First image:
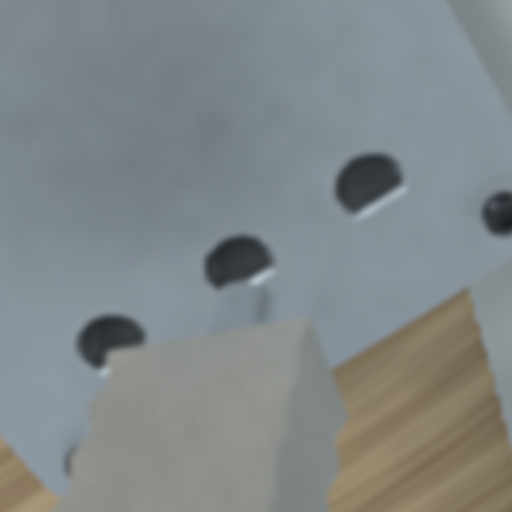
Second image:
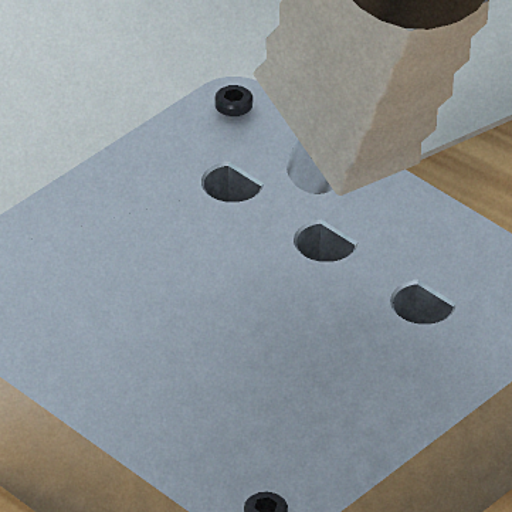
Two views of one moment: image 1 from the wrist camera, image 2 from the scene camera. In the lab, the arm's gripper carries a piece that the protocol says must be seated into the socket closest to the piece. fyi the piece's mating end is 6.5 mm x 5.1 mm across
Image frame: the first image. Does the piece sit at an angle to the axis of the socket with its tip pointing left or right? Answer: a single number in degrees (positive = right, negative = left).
+18.8

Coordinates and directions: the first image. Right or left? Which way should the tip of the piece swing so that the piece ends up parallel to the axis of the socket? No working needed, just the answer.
Left

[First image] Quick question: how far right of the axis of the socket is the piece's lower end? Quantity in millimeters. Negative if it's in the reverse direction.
-0.5

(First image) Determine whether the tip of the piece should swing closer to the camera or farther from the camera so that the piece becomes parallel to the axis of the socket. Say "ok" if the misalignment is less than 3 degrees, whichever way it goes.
Farther

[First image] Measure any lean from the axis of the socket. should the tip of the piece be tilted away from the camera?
yes

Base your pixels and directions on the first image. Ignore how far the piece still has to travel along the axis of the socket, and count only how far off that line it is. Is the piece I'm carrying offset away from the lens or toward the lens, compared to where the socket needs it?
It's offset toward the lens.

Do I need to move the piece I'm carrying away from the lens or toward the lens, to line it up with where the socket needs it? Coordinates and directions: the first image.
I need to move it away from the lens.

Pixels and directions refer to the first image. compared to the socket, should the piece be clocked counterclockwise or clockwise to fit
counterclockwise

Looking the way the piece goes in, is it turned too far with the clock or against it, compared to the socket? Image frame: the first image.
With it
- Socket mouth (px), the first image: (239, 268)
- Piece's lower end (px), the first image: (247, 309)
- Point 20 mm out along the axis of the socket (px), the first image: (272, 375)
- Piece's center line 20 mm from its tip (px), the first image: (208, 462)
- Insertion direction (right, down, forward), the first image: [-0.03, -0.40, 0.92]
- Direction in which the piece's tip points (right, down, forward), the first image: [0.26, -0.53, 0.81]
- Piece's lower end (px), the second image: (313, 171)
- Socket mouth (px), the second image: (325, 240)
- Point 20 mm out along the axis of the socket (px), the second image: (330, 107)
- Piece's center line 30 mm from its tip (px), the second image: (381, 11)
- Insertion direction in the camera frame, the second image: [0.02, 0.69, 0.72]
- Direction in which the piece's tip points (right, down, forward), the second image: [-0.19, 0.47, 0.86]
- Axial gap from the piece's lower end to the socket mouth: 11.8 mm
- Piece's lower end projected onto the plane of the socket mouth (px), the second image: (311, 249)
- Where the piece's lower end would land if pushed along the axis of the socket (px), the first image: (229, 250)

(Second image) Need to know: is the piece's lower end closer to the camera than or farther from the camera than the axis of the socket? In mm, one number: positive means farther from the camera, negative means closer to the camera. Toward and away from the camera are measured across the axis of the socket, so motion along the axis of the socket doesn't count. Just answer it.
-1.6

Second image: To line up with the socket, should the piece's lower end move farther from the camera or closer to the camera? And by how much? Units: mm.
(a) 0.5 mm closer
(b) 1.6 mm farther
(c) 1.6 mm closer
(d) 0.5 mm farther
b
